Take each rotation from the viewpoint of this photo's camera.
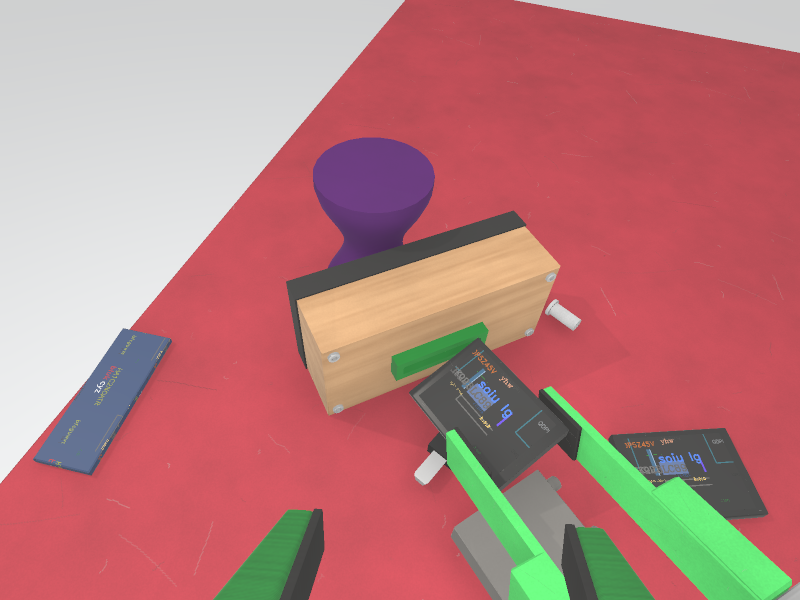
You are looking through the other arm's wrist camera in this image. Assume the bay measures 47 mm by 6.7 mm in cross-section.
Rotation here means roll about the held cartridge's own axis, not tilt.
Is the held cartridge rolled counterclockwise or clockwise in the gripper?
Counterclockwise
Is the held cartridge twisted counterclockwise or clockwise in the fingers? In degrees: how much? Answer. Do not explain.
19.1 degrees counterclockwise
